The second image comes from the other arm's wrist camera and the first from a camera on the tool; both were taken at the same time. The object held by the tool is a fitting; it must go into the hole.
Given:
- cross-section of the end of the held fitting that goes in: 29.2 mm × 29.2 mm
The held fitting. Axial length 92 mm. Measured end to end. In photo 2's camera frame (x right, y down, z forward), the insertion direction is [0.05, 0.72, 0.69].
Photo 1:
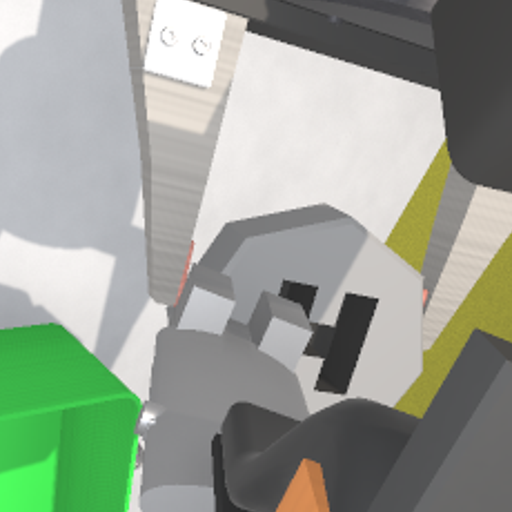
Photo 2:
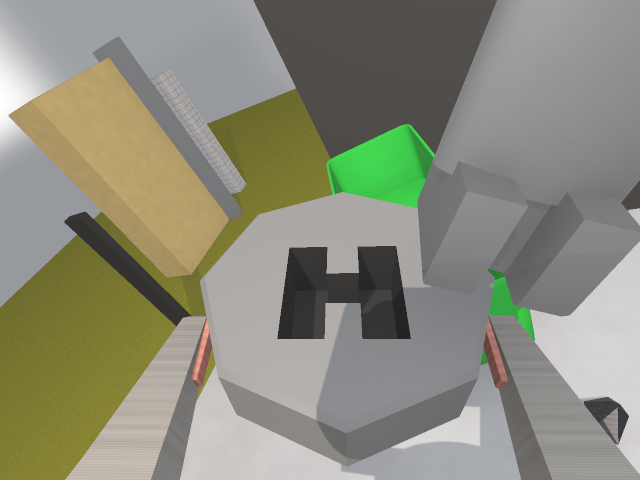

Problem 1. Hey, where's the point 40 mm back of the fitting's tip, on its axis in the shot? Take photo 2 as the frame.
[592, 69]

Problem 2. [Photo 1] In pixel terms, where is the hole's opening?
[315, 340]

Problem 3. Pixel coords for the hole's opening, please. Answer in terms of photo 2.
[342, 287]

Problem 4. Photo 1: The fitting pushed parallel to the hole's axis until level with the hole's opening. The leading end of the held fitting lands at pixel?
[213, 319]

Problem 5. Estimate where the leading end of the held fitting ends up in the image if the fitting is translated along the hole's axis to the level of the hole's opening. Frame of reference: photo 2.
[469, 288]

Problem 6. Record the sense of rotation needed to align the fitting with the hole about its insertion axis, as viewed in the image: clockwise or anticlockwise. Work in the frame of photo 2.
anticlockwise

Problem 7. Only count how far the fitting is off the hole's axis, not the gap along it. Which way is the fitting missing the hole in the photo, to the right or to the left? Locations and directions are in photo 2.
It's missing it to the right.

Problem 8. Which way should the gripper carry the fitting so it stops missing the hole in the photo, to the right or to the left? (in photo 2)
It should carry it to the left.

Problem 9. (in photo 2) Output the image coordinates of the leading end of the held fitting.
[480, 255]

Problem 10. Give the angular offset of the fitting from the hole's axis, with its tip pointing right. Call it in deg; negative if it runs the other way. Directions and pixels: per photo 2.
-11

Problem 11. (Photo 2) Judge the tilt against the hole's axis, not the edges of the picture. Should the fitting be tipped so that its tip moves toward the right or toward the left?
Its tip should move toward the right.

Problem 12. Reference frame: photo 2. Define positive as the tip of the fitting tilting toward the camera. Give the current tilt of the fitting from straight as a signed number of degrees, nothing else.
6

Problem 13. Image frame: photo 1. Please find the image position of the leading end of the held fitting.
[225, 334]

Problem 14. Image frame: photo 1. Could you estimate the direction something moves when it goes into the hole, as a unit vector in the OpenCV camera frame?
[-0.24, -0.45, 0.86]

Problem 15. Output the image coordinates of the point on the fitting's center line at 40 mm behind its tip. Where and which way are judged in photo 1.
[233, 397]

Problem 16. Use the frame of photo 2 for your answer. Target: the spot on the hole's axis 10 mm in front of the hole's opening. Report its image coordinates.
[342, 259]

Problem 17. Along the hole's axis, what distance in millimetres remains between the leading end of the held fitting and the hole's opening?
11.6 mm

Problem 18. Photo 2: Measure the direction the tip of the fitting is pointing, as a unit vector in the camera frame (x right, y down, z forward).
[-0.17, 0.74, 0.65]

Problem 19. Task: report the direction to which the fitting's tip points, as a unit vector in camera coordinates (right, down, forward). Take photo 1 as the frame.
[-0.01, -0.46, 0.89]

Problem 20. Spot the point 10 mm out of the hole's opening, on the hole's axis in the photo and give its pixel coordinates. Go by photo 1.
[329, 352]
